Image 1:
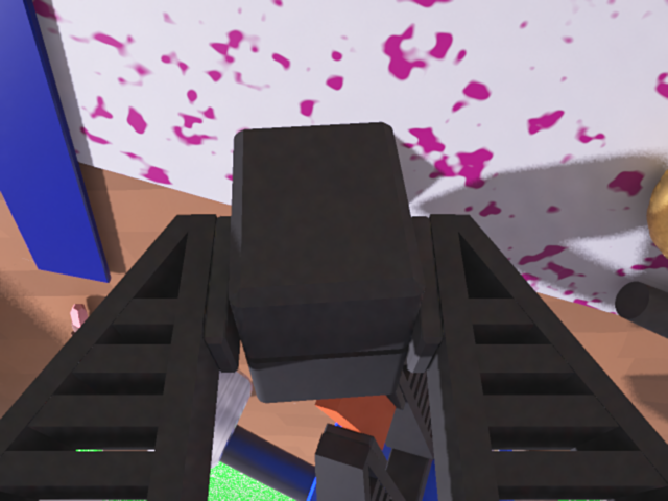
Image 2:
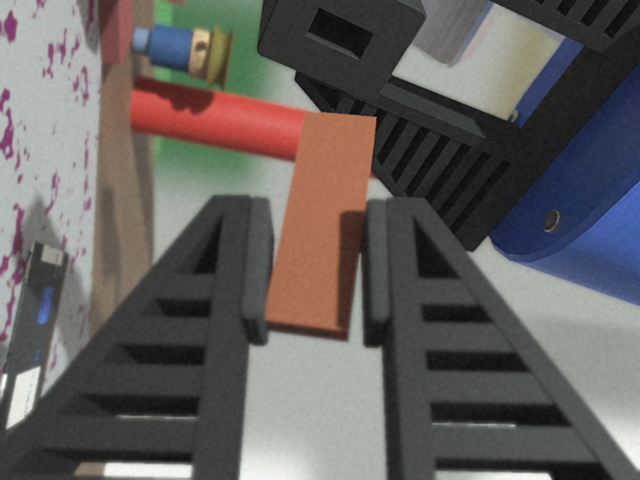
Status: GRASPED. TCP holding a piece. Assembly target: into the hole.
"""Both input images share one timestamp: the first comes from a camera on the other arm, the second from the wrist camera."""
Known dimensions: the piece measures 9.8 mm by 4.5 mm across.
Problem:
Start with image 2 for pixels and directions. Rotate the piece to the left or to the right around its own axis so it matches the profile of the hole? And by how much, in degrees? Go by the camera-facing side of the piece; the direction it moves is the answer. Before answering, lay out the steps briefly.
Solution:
Across its tip, its midline runs from [306, 121] to [375, 127]
Matched to the hole, that would run from [309, 111] to [370, 137]
So it's rolled about 27° to the left
=> 27 degrees right
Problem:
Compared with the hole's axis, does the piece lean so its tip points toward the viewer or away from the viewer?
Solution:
Toward
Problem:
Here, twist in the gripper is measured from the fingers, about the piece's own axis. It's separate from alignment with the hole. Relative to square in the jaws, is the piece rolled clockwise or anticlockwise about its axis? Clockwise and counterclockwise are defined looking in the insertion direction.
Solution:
Anticlockwise
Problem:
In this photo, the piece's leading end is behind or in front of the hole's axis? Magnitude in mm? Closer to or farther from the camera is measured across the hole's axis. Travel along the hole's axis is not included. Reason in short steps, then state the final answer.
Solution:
Image 2: tip at [340, 124], hole at [339, 34]
Image 1: tip at [334, 382], hole at [321, 319]
Let g be the gap along the axis, d the offset away from image 2's camera, and s the offset to the right in image 2
s ≈ -1.2 mm
In image 2 it looks 11.8 mm out along the axis: 0.41 g + 0.91 d + 0.01 s = 11.8
In image 1 it looks 2.2 mm across the axis (right is positive): 0.87 d - 0.49 s = 2.2
Solving: g = 24.7 mm, d = 1.9 mm
=> 1.9 mm behind
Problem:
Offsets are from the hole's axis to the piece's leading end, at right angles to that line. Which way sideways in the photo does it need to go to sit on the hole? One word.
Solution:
right
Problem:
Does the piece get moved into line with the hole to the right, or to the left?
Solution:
right
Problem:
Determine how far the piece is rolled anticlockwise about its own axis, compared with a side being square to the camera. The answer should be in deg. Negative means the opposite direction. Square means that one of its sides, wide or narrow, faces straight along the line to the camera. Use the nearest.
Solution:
6
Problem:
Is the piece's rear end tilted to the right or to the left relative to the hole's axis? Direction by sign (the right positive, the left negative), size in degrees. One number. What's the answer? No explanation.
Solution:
-12
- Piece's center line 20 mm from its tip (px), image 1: [366, 412]
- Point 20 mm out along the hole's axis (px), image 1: [322, 373]
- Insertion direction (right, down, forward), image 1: [-0.01, -0.58, -0.82]
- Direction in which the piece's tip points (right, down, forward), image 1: [-0.35, -0.50, -0.79]
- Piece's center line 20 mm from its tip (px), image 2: [319, 251]
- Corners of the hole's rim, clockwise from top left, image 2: [318, 8], [373, 34], [359, 59], [306, 35]
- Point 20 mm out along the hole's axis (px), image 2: [346, 95]
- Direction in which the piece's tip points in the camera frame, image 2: [0.15, -0.88, 0.44]
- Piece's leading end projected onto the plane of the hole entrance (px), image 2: [333, 45]
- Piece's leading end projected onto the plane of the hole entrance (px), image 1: [336, 317]
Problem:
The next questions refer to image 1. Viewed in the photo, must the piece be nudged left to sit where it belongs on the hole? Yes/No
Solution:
Yes
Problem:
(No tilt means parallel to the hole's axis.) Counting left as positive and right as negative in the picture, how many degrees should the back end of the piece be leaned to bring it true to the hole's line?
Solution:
20°
